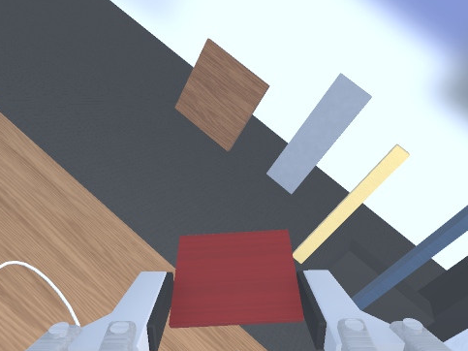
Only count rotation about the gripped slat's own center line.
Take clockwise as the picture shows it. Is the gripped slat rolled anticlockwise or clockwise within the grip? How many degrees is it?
4° anticlockwise
